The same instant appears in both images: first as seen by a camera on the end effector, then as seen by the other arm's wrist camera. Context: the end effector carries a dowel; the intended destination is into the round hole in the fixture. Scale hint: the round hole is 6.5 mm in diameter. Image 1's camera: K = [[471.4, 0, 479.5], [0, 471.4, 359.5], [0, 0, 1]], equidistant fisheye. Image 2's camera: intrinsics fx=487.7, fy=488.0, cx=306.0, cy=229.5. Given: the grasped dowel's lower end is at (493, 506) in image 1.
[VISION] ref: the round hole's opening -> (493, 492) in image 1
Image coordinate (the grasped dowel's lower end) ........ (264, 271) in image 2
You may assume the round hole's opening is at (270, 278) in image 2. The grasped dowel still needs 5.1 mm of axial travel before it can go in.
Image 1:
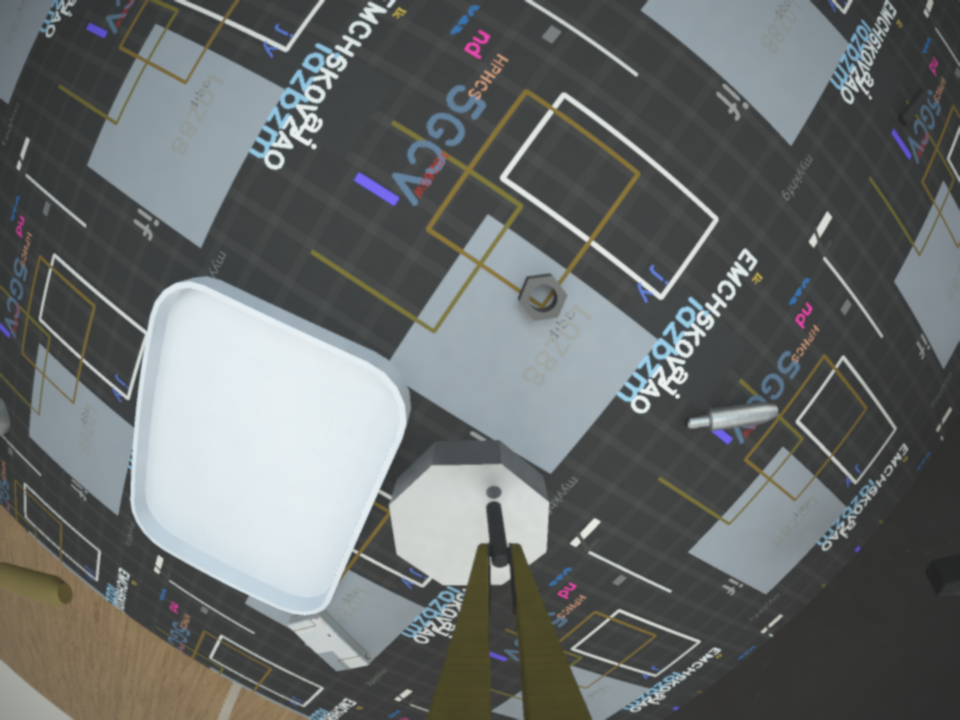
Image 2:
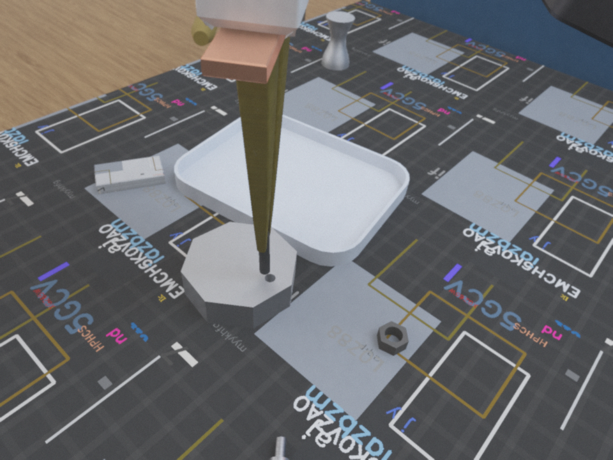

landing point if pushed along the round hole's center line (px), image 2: (264, 276)
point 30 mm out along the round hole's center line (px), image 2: (270, 242)
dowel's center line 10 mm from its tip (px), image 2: (264, 260)
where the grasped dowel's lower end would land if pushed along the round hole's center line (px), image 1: (493, 498)
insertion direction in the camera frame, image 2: [-0.07, 0.72, 0.69]
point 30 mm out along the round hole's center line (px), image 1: (495, 539)
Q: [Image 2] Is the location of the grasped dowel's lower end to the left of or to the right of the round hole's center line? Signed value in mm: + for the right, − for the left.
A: -3.2
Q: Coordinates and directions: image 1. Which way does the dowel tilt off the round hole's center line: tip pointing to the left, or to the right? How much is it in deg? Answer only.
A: left, 2.8 deg
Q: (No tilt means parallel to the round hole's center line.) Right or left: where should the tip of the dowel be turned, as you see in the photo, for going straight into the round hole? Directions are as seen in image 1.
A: right
